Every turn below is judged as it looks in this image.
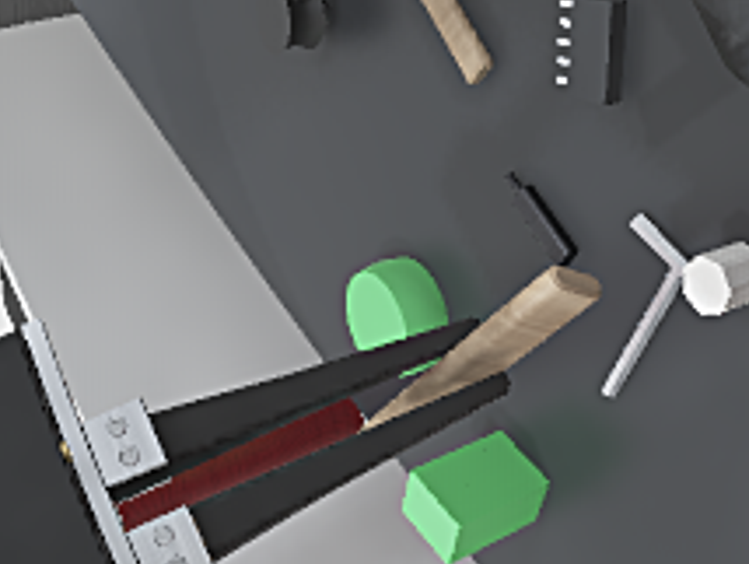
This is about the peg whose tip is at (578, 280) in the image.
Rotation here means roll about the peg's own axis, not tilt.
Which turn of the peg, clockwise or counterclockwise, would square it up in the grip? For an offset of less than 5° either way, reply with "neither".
counterclockwise

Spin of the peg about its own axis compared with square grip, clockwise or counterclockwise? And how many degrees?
clockwise, 24°
